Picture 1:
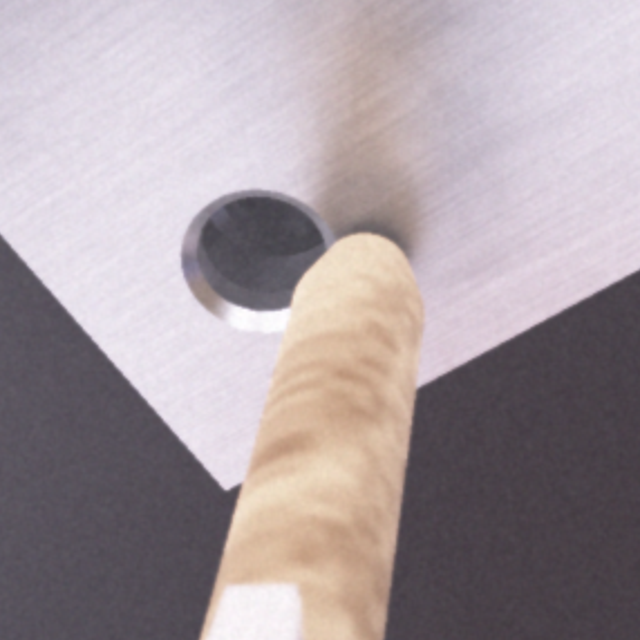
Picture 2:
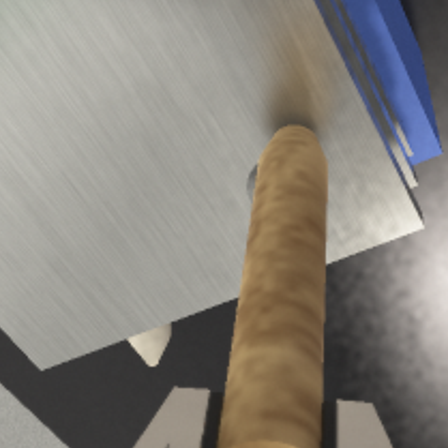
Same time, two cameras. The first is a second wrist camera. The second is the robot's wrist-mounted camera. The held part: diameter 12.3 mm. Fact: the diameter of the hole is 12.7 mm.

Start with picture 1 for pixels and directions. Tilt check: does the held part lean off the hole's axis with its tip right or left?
right
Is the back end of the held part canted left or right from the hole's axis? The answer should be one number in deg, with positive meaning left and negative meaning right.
3
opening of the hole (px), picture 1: (260, 262)
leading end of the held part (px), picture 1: (366, 274)
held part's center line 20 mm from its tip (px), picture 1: (343, 386)
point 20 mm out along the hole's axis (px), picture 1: (238, 373)
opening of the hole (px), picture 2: (287, 188)
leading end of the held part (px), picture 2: (295, 145)
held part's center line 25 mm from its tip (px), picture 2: (287, 230)
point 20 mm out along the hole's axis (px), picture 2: (282, 250)
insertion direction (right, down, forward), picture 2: [0.02, -0.60, 0.80]
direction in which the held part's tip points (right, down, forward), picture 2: [0.03, -0.64, 0.76]
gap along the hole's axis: 2 mm
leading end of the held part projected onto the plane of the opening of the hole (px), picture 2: (295, 141)
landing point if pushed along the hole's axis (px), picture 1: (366, 266)
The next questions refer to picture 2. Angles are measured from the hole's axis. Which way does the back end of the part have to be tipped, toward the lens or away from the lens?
Toward the lens
